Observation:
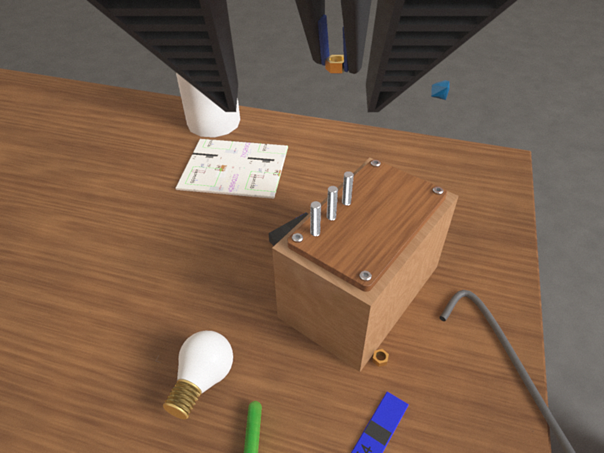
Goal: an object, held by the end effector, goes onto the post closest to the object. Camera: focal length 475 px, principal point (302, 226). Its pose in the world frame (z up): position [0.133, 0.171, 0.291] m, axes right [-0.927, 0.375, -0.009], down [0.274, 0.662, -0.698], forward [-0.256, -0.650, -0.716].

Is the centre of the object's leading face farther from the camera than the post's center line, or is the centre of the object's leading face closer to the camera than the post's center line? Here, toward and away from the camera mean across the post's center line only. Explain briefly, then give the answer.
Lower end at (337, 69), post at (332, 188)
Gap along the axis ≈ 77.3 mm
Pushed straight on, it lands at (331, 191)
Its miss has a component of 2.7 px closer to the camera
Scale that way ≈ 1.12 px/mm
Offset = 2.7 / 1.12 = 2.4 mm
So: closer

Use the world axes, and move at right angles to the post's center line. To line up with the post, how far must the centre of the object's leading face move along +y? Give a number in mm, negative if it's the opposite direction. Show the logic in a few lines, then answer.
Move right ≈ 0.8 mm, along [-0.90, 0.44, 0.00]
Move farther from the camera ≈ 2.4 mm, along [-0.44, -0.90, 0.00]
y: 0.8 × 0.44 + 2.4 × -0.9 = -1.8 mm
So: -1.8

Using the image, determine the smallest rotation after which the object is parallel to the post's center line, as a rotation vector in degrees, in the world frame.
[-5, -1, 0]

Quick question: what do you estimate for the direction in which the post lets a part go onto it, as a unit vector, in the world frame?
[0.00, 0.00, -1.00]

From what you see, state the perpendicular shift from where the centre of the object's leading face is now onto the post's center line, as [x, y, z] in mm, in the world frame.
[-1.8, -1.8, 0.0]

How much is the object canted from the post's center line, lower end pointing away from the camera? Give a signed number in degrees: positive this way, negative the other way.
-4

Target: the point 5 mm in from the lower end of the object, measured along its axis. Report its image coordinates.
(336, 59)

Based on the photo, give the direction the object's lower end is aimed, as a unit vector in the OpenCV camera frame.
[0.06, 0.75, 0.66]

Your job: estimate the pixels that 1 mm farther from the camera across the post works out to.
1.1

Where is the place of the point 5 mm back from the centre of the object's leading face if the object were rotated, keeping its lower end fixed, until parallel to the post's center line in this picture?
(337, 59)
